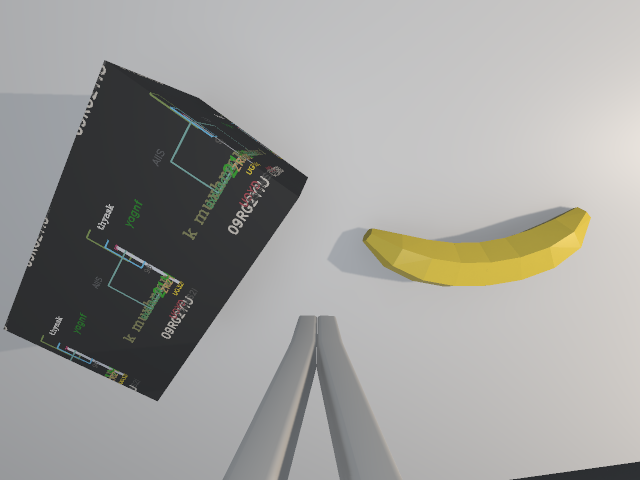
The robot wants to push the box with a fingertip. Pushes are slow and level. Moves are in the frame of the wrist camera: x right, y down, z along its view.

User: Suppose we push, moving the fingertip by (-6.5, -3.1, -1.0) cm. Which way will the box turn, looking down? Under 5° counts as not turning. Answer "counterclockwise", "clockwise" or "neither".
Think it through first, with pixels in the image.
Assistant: The push goes from (317, 330) to (166, 266).
In the image, it goes mostly left.
The center of mass is at (179, 241). Projected to the push's height, it's at (155, 257).
The push's line passes through the center of mass.
Pushing left, through the center of mass, slides it with almost no turn.
Answer: neither

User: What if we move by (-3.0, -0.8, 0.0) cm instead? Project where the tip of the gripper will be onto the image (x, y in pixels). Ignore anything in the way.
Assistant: (253, 313)

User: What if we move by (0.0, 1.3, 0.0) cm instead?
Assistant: (317, 357)

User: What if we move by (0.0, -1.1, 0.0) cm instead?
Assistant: (317, 307)

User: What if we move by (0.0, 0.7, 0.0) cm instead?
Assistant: (317, 344)

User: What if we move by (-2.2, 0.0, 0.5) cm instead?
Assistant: (271, 326)

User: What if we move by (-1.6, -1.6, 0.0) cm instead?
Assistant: (283, 296)

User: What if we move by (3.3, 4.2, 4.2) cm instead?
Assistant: (370, 373)
